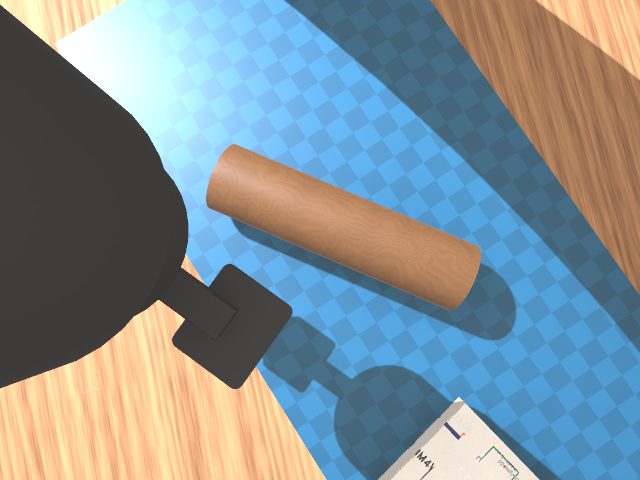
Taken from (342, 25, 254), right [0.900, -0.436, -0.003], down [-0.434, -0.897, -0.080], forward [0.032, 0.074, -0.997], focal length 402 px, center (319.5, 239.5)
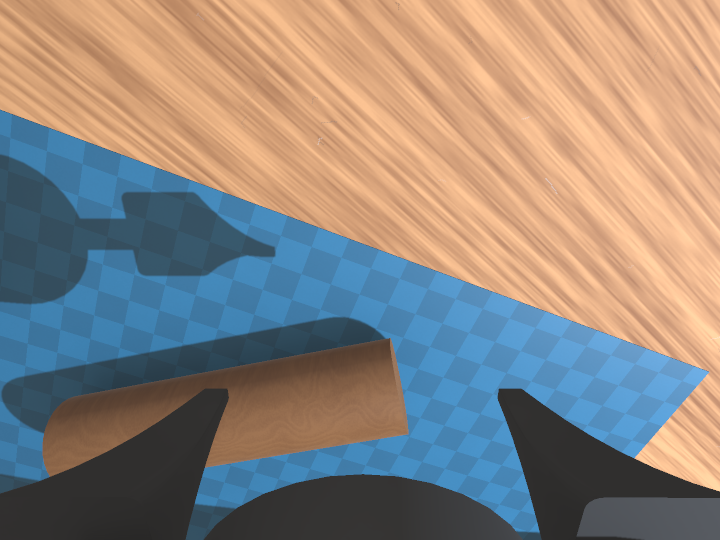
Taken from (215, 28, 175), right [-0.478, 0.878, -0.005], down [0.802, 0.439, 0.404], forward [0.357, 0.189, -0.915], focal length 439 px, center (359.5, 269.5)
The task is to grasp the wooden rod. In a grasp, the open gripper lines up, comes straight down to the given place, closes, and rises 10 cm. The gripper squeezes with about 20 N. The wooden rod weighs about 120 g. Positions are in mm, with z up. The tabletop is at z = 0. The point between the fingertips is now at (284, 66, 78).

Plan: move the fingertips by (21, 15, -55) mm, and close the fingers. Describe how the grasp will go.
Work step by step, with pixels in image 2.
Open fingertips: (280, 355) and (460, 355)
Their height above the table: 23 mm
Way in: clear.
The fingers overlap it by 11 mm from their tips.
They only catch its edge, so the first finger pushes it aside.
Answer: A finger catches its edge, and pushes it aside.

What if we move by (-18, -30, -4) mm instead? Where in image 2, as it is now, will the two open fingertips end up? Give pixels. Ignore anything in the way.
(147, 287) and (437, 286)

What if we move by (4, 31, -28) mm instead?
(329, 382) and (542, 382)

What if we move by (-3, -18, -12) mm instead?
(184, 333) and (441, 333)

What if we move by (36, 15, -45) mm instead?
(260, 397) and (444, 397)
